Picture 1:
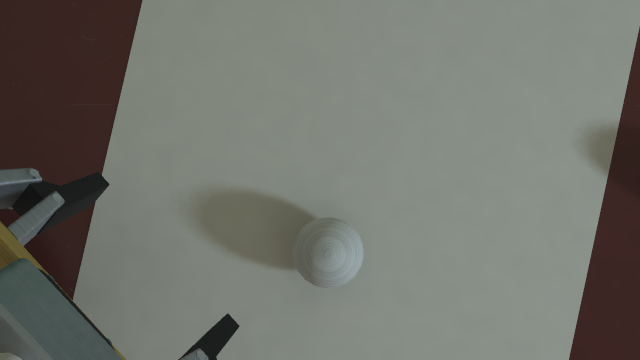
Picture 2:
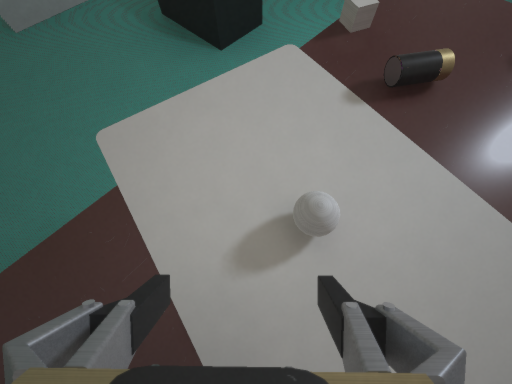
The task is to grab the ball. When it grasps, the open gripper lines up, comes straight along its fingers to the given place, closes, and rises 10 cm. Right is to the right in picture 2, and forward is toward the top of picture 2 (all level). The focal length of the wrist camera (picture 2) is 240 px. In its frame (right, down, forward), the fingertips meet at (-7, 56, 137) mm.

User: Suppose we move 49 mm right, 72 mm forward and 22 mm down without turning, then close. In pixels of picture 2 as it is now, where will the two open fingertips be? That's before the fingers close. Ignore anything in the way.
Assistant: (256, 191) and (364, 191)

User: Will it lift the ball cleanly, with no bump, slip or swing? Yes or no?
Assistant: No

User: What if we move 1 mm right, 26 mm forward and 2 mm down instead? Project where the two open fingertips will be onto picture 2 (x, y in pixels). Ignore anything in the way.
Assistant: (179, 244) and (313, 245)

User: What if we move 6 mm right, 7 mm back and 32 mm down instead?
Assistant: (193, 303) and (317, 304)
